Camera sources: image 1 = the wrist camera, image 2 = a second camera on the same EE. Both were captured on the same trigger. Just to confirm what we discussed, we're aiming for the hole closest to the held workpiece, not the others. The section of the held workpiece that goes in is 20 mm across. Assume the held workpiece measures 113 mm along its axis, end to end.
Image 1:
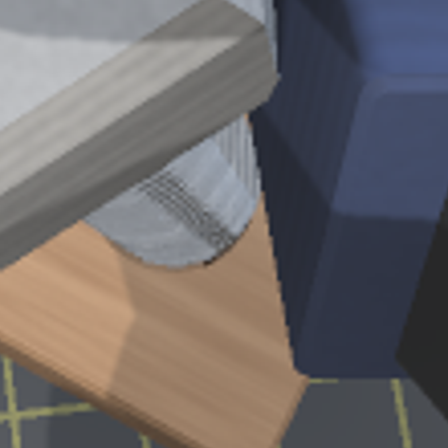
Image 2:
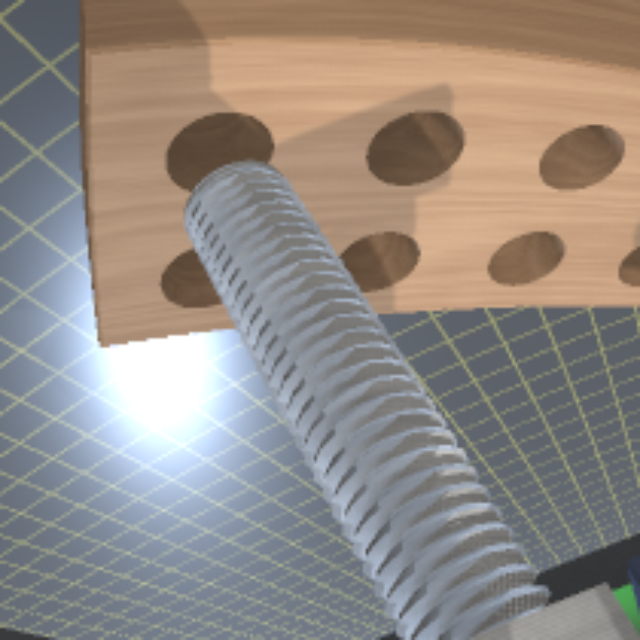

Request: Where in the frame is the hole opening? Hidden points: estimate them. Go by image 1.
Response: (171, 187)
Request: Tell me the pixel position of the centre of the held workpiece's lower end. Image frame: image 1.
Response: (174, 178)
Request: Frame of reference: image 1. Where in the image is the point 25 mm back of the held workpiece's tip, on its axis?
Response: (146, 144)
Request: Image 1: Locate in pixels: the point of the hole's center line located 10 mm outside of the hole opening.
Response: (177, 174)
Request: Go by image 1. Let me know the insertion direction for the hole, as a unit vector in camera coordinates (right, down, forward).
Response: [0.05, 0.26, 0.96]
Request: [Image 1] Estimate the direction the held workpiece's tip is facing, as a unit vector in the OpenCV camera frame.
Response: [0.24, 0.24, 0.94]
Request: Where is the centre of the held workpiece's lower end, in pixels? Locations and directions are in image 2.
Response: (235, 203)
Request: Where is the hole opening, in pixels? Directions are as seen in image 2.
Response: (219, 154)
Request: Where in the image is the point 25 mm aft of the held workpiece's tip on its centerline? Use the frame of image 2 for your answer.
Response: (285, 289)
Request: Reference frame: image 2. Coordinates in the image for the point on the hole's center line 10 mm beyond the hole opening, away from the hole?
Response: (227, 186)
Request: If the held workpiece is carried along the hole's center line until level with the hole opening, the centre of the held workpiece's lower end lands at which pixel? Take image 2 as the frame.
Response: (221, 147)
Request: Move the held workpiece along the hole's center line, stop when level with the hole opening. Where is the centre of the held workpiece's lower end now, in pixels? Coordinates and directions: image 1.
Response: (164, 199)
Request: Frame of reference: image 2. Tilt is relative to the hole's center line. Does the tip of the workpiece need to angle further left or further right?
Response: Further right
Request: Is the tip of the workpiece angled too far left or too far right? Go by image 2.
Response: Too far left
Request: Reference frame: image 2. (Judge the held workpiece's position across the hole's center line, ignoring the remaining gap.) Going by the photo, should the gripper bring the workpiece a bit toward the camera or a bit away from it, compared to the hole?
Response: A bit away from the camera, 1.7 mm.
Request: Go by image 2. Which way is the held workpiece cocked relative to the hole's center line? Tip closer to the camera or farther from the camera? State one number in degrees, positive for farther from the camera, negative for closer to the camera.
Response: 3
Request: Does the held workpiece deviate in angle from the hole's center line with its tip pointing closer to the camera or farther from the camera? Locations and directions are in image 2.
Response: farther
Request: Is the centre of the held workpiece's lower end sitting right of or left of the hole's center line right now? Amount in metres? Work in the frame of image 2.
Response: 0.0006 m right
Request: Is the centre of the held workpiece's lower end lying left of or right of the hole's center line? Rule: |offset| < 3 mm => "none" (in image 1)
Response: none
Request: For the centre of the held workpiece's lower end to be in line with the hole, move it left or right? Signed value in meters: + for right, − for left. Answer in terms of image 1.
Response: 0.0009
